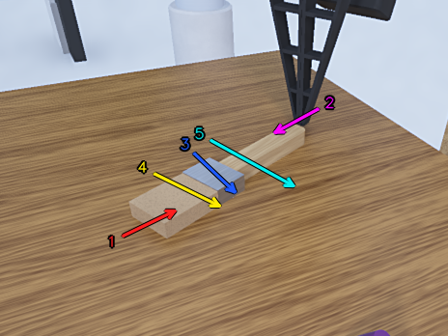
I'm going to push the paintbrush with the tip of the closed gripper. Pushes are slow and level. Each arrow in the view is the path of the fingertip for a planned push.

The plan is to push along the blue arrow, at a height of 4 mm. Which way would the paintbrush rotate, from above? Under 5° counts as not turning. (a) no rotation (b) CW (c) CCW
c
